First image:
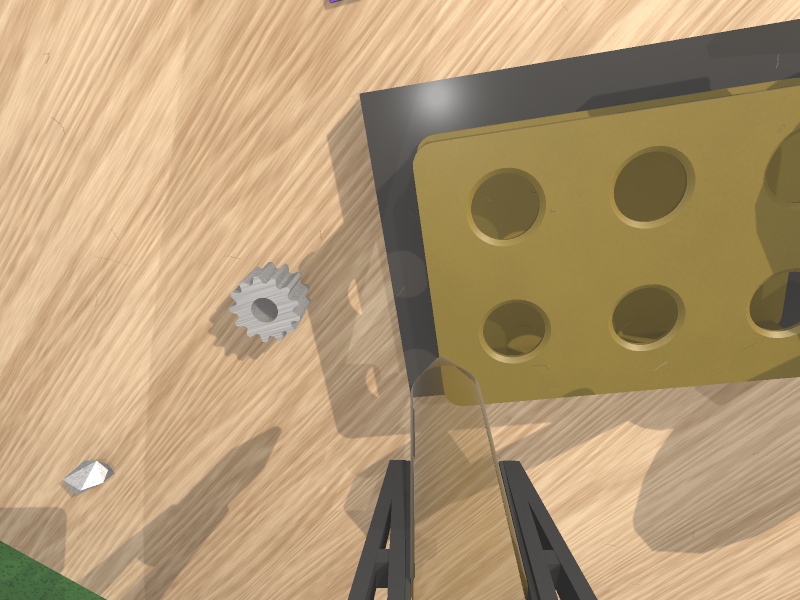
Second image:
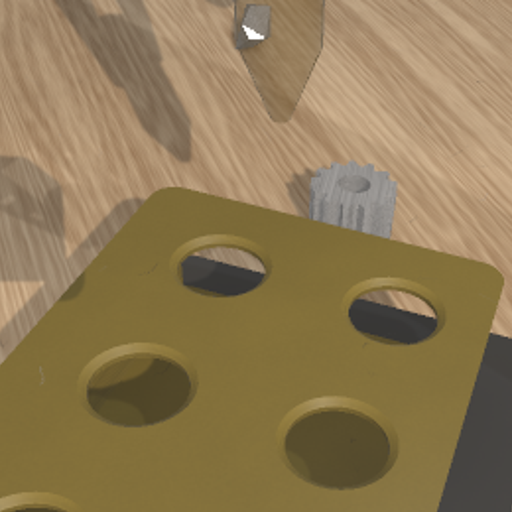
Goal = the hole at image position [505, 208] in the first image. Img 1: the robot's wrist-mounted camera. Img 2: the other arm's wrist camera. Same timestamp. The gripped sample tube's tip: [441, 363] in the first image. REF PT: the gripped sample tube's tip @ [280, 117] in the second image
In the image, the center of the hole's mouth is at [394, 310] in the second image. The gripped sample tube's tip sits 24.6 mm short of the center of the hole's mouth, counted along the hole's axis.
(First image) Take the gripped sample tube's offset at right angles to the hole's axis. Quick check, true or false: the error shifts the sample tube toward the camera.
False
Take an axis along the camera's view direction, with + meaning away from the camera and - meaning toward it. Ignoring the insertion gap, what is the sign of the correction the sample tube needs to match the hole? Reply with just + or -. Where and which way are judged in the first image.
-
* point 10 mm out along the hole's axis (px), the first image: [510, 216]
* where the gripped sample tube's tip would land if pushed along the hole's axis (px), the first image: [441, 325]
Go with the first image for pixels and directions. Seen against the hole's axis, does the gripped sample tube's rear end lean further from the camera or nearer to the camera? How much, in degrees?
further, 1°
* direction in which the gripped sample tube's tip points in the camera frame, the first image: [0.02, -0.39, 0.92]
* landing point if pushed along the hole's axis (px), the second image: [278, 216]
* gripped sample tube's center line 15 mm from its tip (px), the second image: [279, 47]
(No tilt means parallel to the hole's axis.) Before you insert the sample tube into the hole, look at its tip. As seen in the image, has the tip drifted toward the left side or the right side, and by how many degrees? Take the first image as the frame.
The left side, 3 degrees
